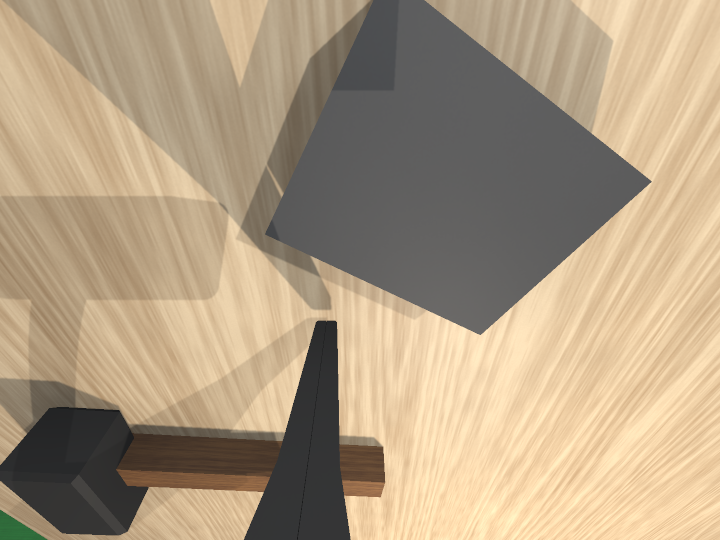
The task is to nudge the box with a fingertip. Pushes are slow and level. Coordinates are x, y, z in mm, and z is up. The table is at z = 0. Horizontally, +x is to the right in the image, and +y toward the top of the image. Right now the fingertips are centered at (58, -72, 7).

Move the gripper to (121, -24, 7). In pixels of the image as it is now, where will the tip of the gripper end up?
(490, 230)

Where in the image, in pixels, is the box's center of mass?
(437, 189)

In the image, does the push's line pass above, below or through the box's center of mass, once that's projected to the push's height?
Below it

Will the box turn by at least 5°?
Yes

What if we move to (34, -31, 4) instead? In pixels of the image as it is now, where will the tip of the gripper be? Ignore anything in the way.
(259, 242)

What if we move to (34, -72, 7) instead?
(275, 324)

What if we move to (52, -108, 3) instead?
(321, 368)

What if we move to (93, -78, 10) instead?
(403, 340)
